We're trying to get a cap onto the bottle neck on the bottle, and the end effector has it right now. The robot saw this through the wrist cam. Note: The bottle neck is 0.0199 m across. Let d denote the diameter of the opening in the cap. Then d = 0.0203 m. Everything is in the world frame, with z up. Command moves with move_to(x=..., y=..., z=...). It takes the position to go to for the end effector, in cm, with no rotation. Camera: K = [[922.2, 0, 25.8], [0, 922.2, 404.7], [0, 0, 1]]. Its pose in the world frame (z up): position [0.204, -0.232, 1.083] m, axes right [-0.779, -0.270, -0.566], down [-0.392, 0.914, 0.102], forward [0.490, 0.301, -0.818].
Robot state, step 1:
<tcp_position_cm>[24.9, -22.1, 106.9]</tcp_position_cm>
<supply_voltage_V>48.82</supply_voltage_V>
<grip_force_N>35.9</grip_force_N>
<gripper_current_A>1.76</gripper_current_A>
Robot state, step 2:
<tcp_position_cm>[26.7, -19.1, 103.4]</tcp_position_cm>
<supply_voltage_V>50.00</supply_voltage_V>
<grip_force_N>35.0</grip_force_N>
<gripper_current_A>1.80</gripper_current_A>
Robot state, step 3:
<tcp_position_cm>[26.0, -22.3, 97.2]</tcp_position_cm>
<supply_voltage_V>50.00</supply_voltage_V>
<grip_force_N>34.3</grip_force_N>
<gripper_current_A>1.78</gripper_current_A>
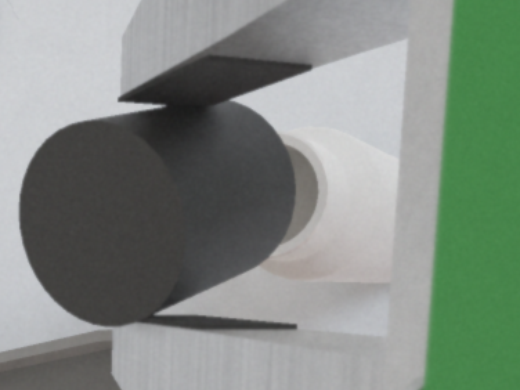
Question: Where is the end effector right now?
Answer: [26.0, -22.3, 97.2]

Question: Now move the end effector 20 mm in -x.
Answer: move_to(x=24.0, y=-22.3, z=97.2)
